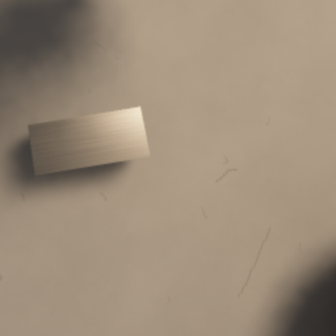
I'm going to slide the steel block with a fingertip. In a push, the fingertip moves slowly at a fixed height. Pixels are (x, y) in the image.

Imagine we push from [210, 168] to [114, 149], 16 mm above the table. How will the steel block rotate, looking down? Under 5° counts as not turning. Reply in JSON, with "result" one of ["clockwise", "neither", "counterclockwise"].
{"result": "neither"}
